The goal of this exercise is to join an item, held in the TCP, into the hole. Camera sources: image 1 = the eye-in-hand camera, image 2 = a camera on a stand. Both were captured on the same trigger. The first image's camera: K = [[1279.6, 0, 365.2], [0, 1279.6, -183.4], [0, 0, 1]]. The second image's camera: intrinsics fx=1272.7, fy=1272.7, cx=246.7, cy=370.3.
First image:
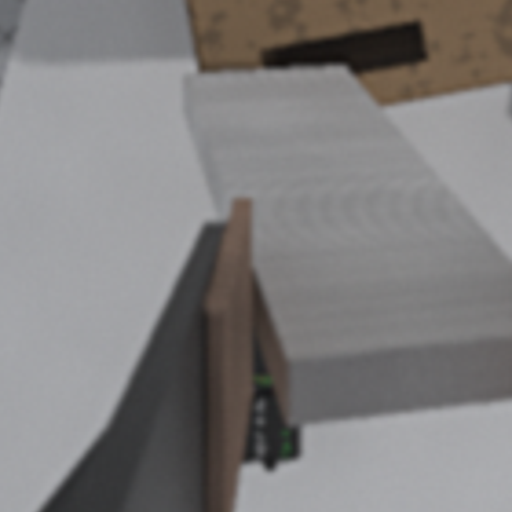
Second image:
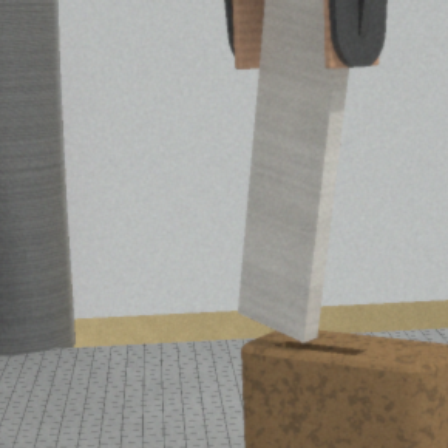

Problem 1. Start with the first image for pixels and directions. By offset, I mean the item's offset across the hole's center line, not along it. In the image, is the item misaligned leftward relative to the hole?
Yes
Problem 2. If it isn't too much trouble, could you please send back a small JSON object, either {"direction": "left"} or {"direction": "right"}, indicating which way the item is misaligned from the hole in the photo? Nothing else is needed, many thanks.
{"direction": "left"}
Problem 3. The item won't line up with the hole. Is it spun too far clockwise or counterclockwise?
It's spun 10.5° too far clockwise.
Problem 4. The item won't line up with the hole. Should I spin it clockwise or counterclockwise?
Spin it 10.5° counterclockwise.
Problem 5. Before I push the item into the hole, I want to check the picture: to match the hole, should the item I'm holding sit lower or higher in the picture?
higher
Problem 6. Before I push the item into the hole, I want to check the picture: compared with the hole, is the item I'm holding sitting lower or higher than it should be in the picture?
lower
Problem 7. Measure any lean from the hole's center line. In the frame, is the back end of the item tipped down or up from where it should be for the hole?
down
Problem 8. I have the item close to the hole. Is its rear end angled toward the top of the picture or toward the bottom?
Bottom
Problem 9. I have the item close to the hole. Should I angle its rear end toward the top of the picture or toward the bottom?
Top
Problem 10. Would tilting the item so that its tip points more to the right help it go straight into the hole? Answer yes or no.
yes
